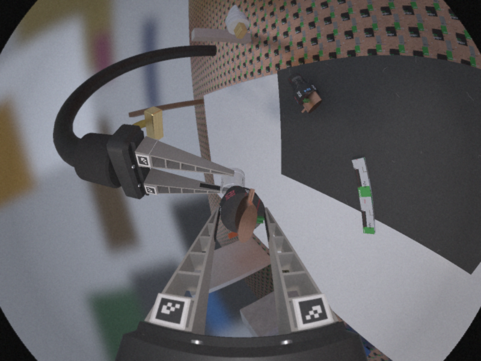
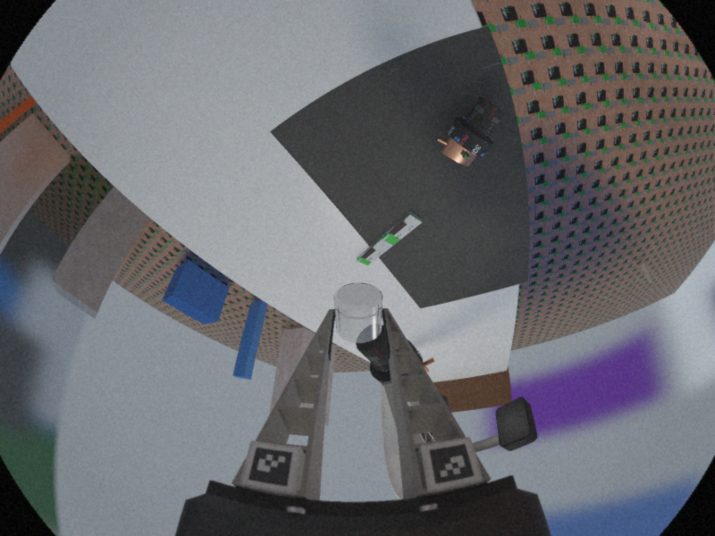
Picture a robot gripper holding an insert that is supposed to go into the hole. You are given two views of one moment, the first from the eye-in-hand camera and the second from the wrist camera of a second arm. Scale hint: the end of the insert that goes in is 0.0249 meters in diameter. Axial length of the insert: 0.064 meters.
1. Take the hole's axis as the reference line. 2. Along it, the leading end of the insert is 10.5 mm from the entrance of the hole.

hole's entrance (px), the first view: (232, 192)
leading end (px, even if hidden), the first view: (236, 195)
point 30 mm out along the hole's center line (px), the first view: (231, 214)
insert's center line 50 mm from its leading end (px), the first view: (244, 216)
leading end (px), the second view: (369, 336)
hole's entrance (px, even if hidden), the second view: (358, 328)
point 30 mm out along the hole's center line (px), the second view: (359, 358)
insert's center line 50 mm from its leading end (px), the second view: (403, 370)
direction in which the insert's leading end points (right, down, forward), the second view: [-0.58, -0.71, -0.40]
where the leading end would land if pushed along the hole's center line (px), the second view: (369, 325)
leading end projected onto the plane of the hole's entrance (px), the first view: (236, 188)
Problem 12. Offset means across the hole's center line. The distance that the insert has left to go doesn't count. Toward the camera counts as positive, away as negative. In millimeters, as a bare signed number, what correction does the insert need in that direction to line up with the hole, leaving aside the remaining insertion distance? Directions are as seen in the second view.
3.0
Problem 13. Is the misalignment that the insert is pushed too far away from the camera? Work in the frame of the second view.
Yes
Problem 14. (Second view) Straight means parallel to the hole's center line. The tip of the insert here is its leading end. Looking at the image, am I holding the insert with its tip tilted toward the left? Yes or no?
Yes
